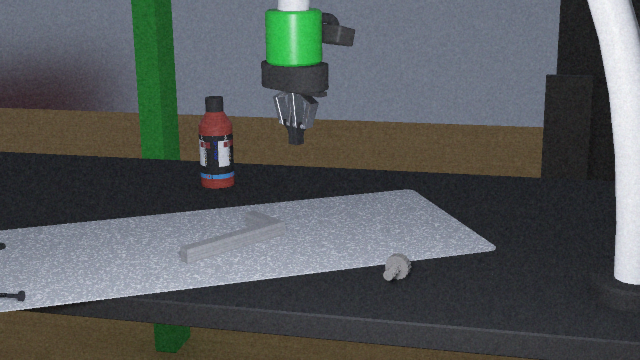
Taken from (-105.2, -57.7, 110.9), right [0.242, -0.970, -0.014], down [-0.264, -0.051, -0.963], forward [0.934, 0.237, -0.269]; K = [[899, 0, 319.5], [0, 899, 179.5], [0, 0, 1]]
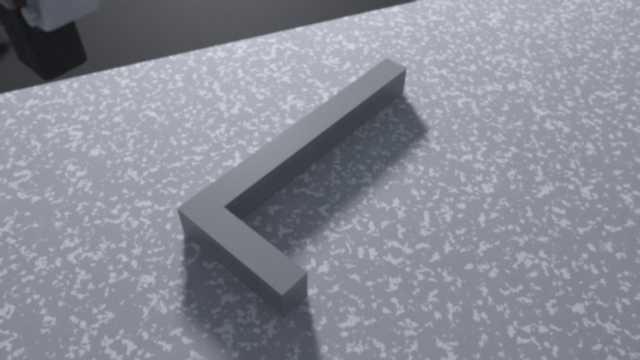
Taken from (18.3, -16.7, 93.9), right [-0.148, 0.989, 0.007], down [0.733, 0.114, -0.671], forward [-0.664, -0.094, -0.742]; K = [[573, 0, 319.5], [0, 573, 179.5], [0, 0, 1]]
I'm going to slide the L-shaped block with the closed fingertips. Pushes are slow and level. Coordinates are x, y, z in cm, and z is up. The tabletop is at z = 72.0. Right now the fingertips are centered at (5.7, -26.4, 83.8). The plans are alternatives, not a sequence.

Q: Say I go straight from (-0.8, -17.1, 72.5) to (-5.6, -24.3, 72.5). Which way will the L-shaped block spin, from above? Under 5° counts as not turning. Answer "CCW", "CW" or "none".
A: CCW

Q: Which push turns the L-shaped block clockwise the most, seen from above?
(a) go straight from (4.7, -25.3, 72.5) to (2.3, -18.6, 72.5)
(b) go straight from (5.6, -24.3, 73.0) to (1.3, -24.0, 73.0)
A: (b)

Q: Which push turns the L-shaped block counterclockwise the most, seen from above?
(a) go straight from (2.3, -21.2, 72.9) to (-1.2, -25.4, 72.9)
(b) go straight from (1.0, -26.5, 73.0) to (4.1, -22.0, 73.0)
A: (b)

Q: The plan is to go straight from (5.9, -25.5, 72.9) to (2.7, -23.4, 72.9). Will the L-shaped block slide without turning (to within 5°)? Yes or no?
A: Yes

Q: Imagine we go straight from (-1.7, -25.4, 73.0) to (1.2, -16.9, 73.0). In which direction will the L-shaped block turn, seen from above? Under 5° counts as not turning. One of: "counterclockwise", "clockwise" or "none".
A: counterclockwise

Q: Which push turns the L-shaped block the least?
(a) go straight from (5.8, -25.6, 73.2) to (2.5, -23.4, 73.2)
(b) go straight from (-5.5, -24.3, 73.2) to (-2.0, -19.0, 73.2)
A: (a)

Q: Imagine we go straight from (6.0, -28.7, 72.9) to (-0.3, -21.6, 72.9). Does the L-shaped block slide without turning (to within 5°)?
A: Yes.

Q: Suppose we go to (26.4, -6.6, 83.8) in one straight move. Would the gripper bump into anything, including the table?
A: Yes.

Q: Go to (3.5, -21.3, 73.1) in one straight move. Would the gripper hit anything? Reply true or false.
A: true

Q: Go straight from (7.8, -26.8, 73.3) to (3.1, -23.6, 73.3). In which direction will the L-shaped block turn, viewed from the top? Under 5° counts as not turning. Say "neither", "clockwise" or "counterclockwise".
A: neither
